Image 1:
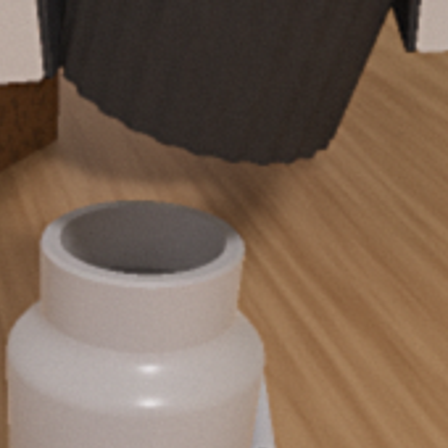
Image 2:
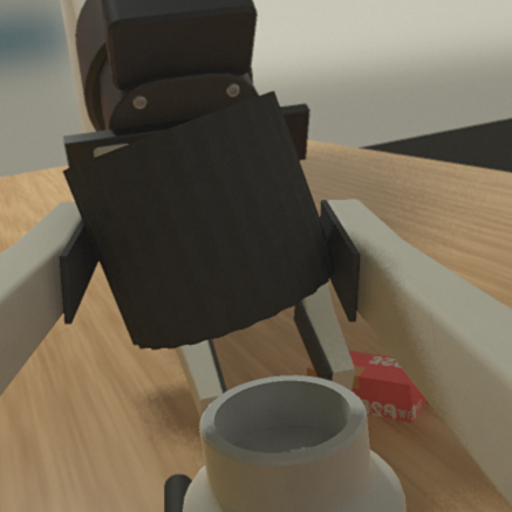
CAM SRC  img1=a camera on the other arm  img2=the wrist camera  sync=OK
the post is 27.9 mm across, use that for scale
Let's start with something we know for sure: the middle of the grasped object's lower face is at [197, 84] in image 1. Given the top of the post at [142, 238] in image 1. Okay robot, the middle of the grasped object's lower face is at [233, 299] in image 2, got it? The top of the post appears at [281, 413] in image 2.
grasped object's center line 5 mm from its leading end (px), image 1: [210, 41]
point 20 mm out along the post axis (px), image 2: [268, 302]
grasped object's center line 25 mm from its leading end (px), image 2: [178, 156]
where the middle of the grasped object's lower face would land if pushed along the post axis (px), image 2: [247, 410]
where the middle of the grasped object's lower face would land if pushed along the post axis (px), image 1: [181, 249]

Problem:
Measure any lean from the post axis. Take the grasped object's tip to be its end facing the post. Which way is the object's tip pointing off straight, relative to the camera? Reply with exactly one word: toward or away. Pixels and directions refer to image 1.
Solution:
away

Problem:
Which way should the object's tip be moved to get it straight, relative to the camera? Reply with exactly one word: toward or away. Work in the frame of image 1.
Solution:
toward

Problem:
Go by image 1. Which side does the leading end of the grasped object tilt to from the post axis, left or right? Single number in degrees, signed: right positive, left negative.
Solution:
-13

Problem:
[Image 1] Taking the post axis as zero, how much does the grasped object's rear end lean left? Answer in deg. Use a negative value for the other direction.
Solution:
-13

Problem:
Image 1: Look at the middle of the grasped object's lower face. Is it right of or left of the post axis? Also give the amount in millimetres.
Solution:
right, 5.4 mm

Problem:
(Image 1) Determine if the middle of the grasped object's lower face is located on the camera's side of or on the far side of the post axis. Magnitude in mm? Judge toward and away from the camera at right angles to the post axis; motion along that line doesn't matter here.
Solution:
camera's side, 2.8 mm

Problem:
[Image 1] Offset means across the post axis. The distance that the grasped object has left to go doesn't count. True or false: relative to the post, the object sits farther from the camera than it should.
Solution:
False

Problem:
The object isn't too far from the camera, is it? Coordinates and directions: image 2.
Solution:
Yes, it is.

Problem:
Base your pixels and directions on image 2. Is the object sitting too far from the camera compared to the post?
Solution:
Yes
